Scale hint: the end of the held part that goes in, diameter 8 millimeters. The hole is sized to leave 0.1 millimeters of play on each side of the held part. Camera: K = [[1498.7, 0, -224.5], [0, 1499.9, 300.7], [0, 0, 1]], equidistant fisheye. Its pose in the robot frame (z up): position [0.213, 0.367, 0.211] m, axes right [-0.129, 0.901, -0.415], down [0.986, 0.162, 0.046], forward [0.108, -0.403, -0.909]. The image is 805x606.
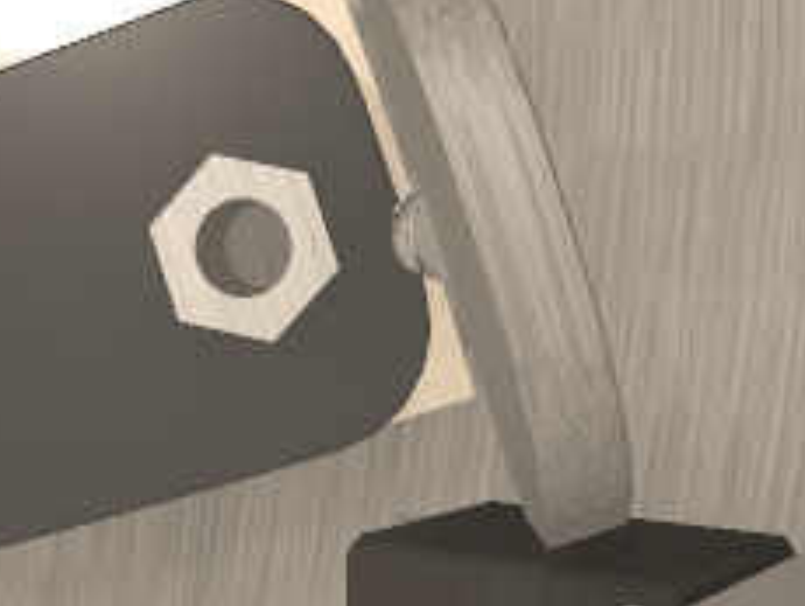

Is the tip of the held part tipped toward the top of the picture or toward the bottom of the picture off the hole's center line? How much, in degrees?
Down, 0.2°

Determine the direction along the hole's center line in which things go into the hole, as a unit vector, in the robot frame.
[0.00, 0.00, -1.00]

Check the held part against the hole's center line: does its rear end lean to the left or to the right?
Right

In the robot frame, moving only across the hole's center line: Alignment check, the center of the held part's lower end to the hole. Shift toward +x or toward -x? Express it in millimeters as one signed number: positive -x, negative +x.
-4.0

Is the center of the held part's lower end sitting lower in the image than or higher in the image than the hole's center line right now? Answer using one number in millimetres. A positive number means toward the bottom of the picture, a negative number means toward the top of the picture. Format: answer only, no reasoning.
-1.7

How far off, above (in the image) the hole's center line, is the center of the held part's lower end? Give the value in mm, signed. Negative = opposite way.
1.7

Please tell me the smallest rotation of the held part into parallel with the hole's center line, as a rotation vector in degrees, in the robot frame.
[4, 1, 0]

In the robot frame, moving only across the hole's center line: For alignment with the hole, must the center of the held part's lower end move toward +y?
No

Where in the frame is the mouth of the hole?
[243, 247]

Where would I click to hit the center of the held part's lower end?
[437, 229]

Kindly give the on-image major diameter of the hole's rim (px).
100 px

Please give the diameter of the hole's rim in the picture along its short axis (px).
97 px

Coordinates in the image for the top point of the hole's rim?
[243, 198]

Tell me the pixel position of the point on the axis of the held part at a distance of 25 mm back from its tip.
[466, 228]

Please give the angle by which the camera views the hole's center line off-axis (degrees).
6.7°

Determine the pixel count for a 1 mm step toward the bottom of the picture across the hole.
12.1

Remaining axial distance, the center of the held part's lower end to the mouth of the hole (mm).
Hard to tell when looking along the axis: probably 0 to 11 mm. A side view would help.

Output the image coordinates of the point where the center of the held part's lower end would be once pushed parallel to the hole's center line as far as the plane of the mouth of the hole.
[437, 229]

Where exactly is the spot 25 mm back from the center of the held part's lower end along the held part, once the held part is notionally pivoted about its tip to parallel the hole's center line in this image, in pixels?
[442, 229]
